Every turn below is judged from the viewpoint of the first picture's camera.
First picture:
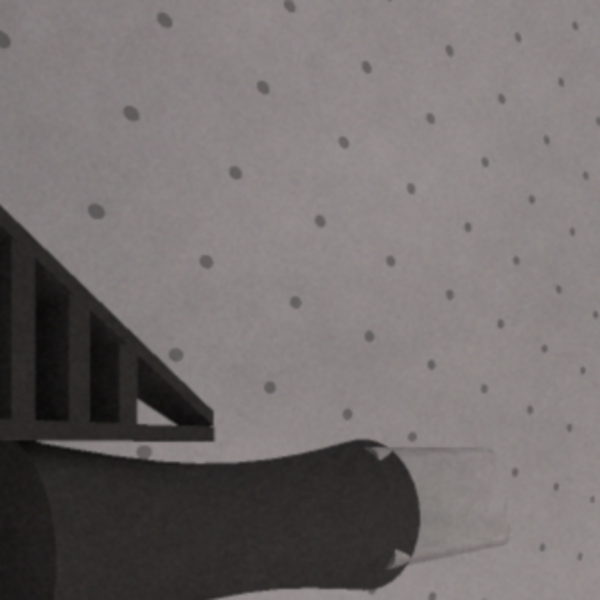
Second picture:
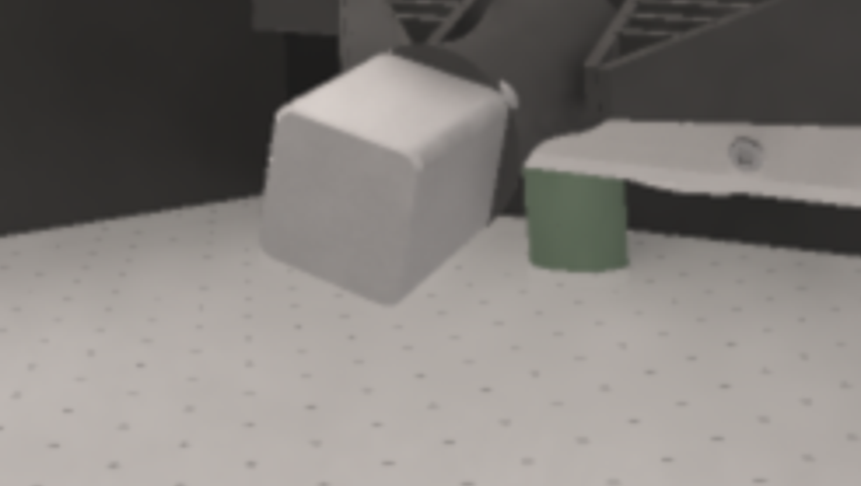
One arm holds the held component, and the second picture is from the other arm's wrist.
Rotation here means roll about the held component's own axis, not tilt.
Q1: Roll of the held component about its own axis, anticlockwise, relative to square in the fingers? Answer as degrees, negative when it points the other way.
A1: 14
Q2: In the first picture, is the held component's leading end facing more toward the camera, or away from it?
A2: away
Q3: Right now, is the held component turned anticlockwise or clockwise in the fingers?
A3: anticlockwise
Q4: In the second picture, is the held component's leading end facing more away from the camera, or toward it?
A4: toward
